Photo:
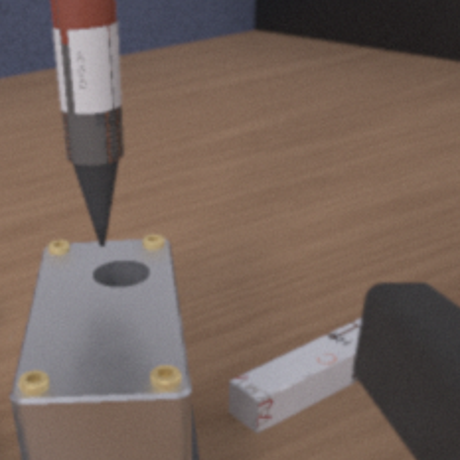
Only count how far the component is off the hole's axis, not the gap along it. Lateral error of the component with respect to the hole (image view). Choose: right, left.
Left

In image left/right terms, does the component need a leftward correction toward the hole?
No

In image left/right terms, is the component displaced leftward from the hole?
Yes

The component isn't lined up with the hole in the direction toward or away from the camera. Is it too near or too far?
Too near

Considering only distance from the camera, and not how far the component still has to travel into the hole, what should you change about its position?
Move it farther from the camera

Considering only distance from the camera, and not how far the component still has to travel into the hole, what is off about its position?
It is too close to the camera
